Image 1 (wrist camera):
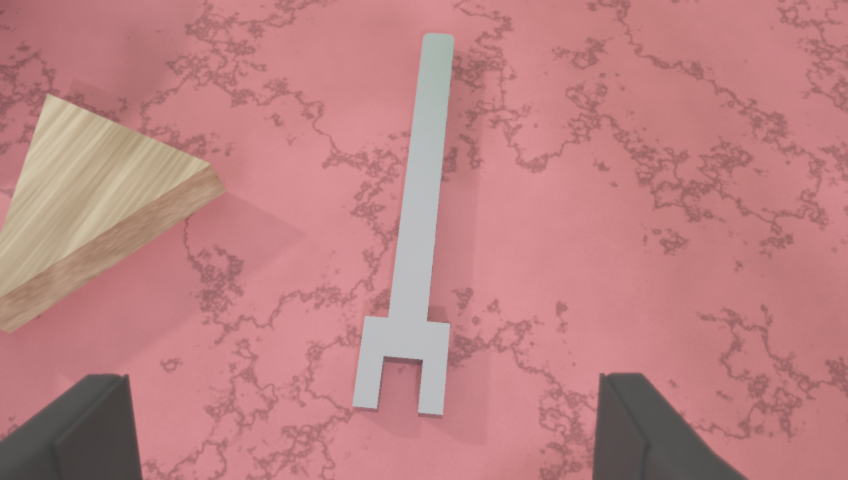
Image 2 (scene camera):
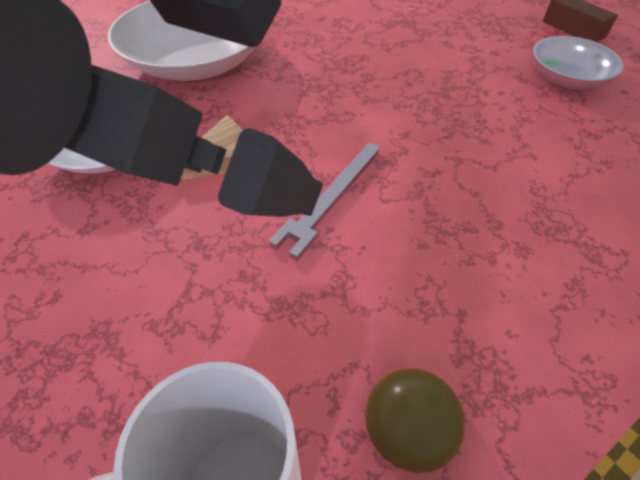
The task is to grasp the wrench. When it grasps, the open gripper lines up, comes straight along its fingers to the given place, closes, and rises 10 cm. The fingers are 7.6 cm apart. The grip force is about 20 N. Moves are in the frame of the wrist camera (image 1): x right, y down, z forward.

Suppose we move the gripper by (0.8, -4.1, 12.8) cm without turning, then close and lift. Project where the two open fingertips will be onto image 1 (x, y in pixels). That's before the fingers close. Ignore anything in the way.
(317, 216) and (522, 215)

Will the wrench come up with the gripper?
Yes.

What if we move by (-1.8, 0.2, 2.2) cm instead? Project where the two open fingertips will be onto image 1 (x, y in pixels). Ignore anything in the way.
(99, 411) and (478, 410)
